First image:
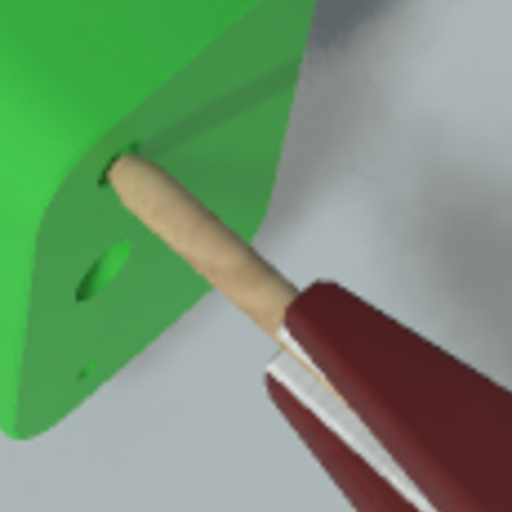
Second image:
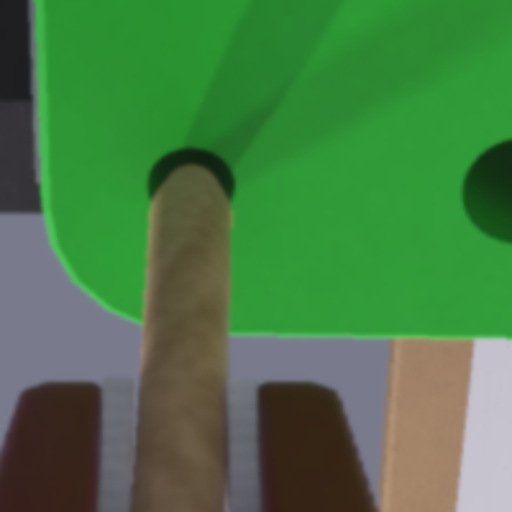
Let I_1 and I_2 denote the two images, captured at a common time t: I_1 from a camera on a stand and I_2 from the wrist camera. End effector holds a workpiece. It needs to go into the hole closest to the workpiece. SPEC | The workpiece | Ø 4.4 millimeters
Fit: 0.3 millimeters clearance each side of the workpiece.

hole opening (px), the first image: (119, 164)
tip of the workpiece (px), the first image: (120, 165)
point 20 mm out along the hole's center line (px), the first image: (295, 320)
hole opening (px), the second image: (191, 186)
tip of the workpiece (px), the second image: (191, 187)
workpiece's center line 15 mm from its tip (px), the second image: (185, 338)
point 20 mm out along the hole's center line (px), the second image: (180, 390)
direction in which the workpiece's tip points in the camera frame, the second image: [0.02, -0.56, 0.83]
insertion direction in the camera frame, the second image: [0.03, -0.56, 0.83]
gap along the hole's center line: 0.2 mm
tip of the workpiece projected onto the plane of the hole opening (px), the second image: (191, 186)
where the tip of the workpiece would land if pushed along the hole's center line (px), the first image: (119, 164)
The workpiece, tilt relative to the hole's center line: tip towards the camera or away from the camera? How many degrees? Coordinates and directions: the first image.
0 degrees
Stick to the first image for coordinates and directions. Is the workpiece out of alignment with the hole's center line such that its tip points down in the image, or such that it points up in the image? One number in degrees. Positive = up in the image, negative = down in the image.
0
